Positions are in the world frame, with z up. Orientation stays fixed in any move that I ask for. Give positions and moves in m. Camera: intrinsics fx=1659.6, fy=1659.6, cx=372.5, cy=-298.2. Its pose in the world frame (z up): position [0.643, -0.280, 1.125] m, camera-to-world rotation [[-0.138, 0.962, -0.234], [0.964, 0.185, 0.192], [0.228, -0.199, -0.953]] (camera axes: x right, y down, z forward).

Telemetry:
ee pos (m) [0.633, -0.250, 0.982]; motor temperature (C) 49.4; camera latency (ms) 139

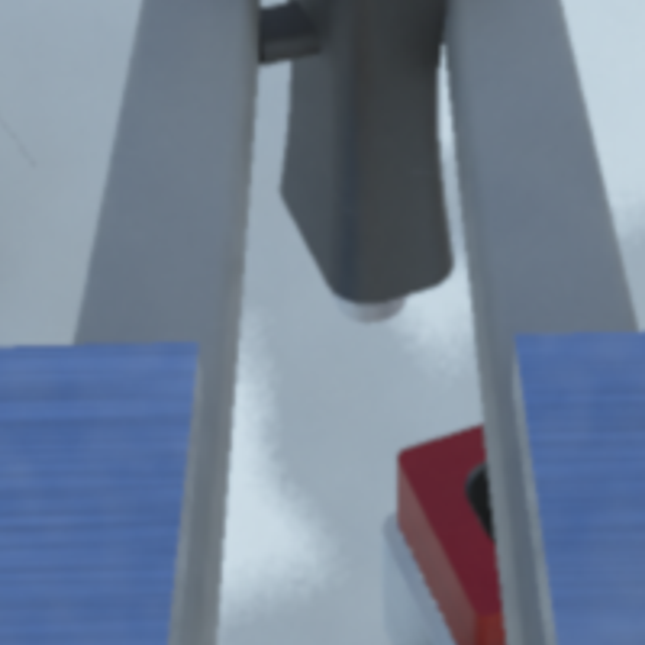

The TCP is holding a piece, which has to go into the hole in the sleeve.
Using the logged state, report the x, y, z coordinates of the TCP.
[0.633, -0.250, 0.982]

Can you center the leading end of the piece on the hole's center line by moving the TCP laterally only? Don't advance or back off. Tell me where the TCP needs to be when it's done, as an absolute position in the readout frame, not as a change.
[0.632, -0.236, 0.987]

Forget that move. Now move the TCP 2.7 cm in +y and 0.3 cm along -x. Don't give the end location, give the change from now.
[-0.003, 0.027, 0.000]
